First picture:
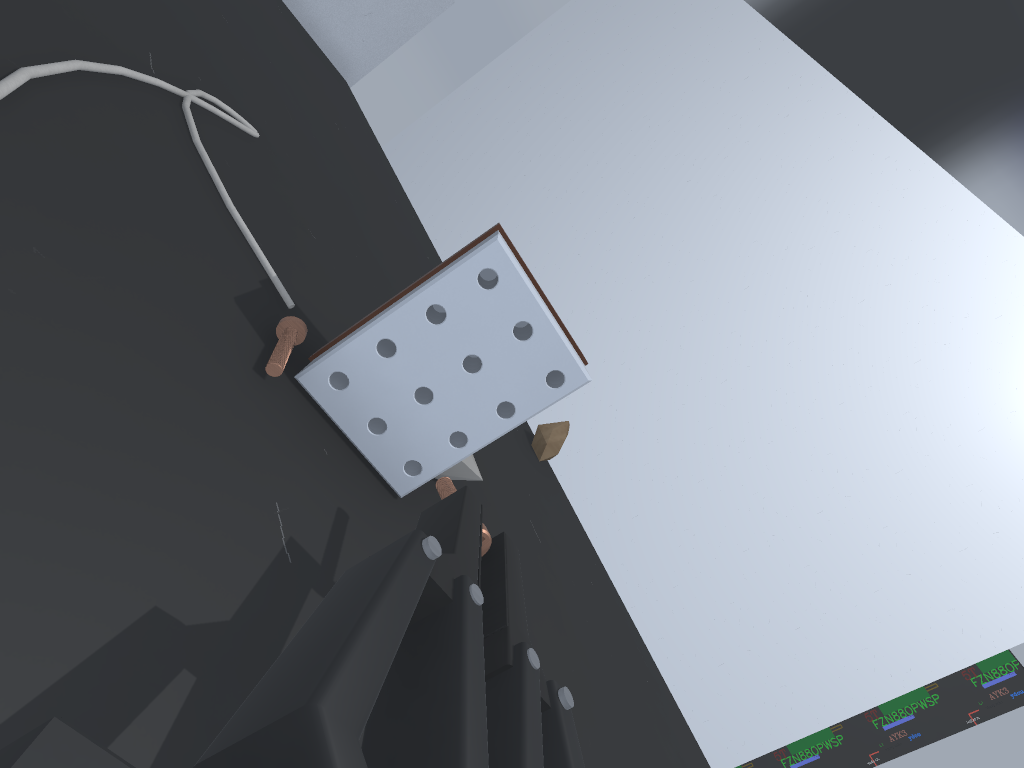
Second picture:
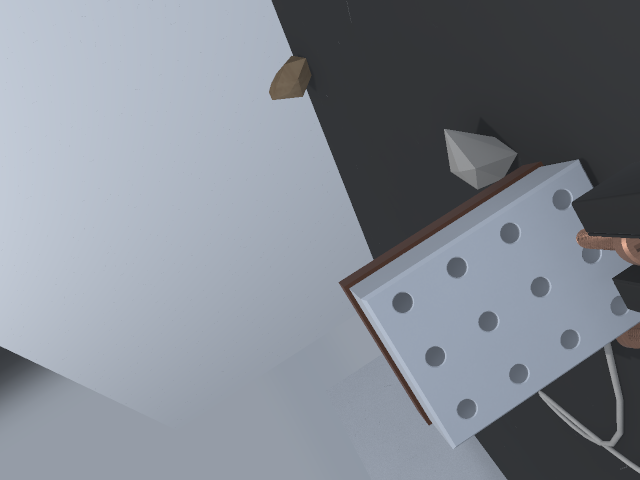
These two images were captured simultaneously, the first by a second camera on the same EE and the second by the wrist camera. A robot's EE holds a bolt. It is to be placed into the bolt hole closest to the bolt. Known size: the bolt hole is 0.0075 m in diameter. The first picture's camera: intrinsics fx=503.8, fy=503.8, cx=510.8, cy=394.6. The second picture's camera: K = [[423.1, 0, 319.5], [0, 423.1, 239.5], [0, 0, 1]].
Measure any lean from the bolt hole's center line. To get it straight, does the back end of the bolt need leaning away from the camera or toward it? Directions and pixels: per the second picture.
Away from the camera

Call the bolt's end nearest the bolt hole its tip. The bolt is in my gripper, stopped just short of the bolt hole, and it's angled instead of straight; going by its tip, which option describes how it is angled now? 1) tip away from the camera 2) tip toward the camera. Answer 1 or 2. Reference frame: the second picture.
1

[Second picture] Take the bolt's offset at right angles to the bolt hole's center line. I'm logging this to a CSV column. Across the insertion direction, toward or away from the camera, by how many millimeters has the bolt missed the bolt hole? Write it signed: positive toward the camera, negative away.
-3

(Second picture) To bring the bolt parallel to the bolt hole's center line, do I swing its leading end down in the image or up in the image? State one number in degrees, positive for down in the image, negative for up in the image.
-1.0
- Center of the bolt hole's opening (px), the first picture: (458, 440)
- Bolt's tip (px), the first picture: (443, 483)
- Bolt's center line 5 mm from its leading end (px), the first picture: (447, 491)
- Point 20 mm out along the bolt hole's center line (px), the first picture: (454, 463)
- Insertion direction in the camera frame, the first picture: [-0.03, -0.36, 0.93]
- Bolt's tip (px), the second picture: (587, 238)
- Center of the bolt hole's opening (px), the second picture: (510, 233)
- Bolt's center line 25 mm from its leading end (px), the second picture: (629, 238)
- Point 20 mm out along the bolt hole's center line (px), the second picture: (545, 235)
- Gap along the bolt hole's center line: 35 mm
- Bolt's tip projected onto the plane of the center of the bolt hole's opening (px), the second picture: (517, 234)
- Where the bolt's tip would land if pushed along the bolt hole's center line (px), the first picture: (451, 439)
